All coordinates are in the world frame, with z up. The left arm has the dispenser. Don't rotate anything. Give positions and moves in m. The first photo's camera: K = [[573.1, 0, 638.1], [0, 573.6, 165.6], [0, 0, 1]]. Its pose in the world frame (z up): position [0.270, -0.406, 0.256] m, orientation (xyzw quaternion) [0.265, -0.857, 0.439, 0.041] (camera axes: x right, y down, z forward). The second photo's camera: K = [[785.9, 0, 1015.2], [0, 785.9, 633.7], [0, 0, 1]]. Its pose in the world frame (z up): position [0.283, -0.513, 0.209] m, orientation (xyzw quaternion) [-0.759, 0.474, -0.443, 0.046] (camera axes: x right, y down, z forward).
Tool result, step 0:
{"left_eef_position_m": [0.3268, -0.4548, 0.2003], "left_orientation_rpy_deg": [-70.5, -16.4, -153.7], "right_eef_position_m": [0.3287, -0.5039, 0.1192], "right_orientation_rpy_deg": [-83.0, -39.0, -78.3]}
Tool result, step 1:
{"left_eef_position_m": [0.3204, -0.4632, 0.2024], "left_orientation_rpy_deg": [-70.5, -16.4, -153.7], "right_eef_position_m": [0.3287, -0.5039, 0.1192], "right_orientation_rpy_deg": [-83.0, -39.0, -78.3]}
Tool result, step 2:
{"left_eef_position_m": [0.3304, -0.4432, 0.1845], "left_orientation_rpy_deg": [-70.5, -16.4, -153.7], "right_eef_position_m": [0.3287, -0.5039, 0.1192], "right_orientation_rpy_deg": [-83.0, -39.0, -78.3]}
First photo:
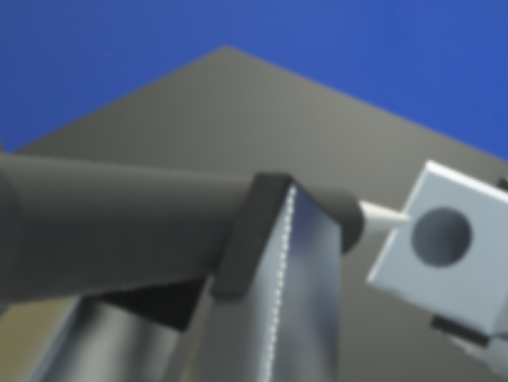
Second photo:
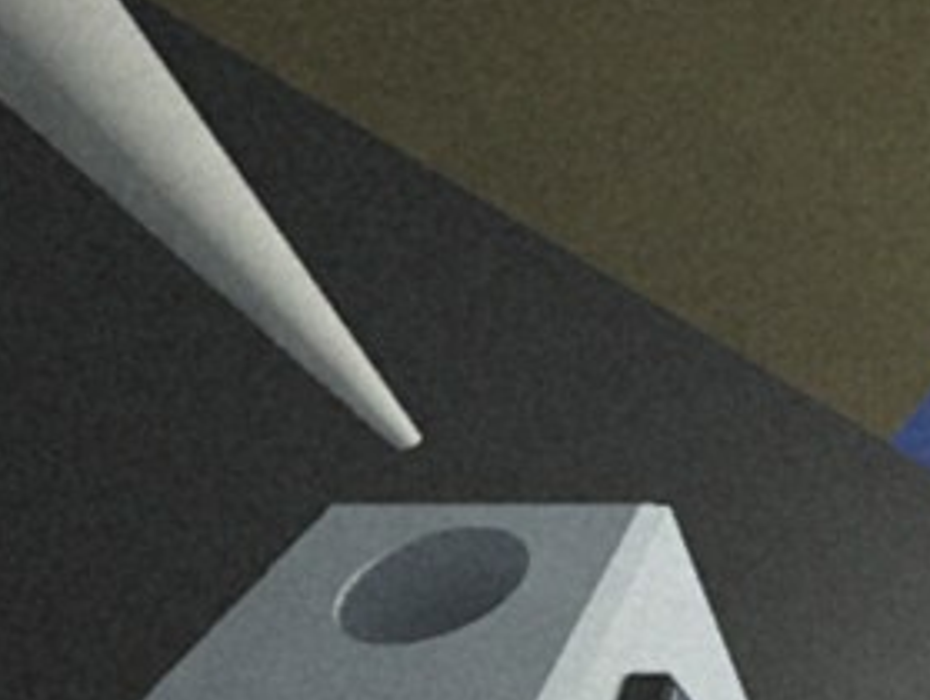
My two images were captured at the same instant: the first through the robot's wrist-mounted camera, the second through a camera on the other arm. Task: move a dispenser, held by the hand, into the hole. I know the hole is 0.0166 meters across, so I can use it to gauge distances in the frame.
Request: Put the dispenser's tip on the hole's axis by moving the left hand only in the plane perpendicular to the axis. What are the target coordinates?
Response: [0.3243, -0.4437, 0.1845]
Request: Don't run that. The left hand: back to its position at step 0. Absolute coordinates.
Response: [0.3268, -0.4548, 0.2003]
